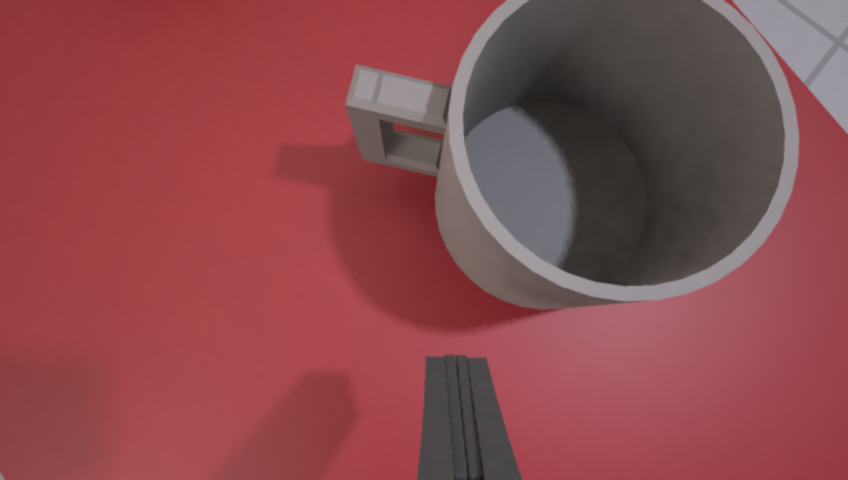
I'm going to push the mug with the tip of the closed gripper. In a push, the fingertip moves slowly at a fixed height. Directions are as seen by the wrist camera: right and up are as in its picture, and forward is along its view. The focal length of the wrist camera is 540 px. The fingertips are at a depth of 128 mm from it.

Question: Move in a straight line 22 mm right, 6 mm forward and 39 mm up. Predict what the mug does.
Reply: It slides along with almost no turn.

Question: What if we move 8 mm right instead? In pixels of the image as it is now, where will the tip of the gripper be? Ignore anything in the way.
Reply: (488, 384)

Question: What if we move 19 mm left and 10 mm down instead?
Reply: (374, 426)

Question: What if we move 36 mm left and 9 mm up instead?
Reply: (300, 347)

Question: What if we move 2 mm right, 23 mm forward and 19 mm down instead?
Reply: (457, 432)
